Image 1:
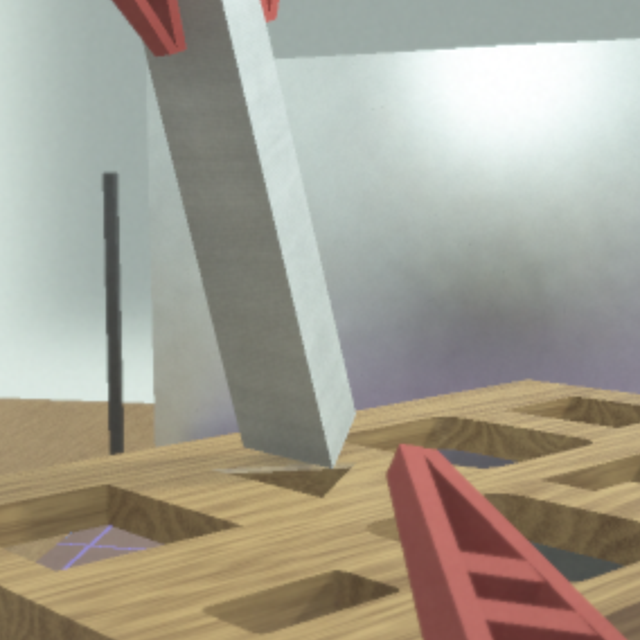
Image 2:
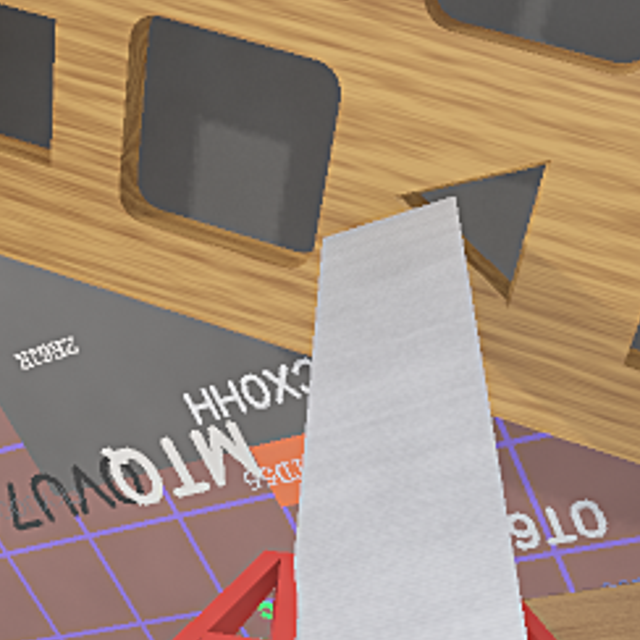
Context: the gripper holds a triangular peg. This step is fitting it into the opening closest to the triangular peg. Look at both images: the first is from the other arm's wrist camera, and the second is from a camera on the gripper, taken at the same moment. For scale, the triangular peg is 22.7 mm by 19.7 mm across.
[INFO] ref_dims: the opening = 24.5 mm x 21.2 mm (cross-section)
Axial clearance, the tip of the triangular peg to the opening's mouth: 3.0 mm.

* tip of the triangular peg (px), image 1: (310,442)
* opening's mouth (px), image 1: (296,475)
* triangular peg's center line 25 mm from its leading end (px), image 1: (280,317)
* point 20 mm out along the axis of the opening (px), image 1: (293,361)
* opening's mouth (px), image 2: (482,223)
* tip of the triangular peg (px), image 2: (400,251)
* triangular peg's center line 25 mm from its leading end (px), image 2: (404,326)
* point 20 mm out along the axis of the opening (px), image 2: (455,272)
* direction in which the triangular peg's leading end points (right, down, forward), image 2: [0.02, -0.53, 0.85]
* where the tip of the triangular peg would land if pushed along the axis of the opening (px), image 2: (405,245)
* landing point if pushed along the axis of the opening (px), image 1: (310,458)
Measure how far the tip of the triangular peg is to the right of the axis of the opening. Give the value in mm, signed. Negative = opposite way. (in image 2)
-13
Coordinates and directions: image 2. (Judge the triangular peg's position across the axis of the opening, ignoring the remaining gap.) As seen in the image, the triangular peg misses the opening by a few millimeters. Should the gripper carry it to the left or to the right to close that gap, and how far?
To the right, 13 mm
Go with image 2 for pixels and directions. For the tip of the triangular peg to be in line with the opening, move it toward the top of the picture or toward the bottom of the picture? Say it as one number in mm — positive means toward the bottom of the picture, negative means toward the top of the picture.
-5
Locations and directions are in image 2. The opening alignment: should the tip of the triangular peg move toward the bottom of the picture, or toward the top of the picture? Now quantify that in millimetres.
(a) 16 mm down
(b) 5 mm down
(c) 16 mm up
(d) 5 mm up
d
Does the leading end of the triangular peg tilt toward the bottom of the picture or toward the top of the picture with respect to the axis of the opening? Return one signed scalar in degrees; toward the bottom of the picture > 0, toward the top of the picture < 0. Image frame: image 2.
-3
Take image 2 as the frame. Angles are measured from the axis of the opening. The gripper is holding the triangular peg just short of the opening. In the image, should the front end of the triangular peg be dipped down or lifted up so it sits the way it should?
down
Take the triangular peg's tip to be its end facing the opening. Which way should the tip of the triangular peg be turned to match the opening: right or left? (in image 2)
Right
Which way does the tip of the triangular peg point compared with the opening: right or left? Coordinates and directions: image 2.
Left
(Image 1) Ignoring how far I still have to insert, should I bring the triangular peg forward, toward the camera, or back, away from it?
I should bring it forward.
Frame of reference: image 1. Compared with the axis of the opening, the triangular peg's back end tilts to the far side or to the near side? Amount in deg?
12° to the near side
